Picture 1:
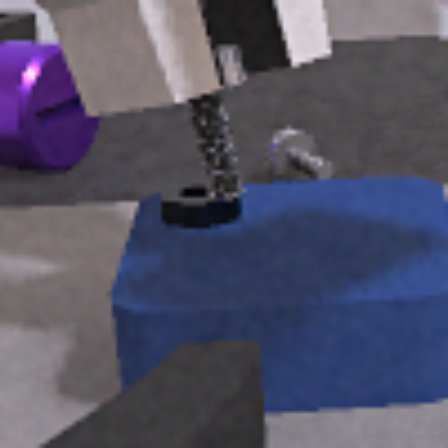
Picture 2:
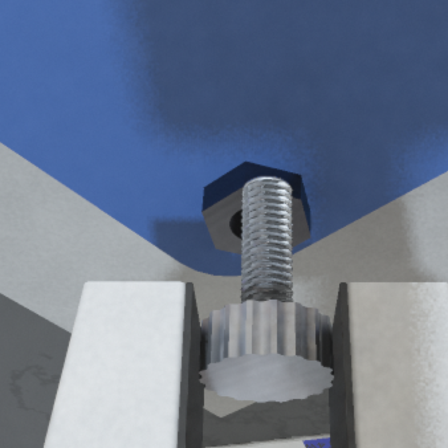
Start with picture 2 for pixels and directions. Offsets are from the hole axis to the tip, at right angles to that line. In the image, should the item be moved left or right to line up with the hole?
Left
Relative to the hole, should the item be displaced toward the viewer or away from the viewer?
Away from the viewer
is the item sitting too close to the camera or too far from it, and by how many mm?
too close to the camera, 7.5 mm
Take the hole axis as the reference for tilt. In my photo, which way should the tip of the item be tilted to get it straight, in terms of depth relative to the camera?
Away from the camera
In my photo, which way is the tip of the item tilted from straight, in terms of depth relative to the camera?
Toward the camera
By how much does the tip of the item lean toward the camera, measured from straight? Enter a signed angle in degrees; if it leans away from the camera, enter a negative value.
11.0°
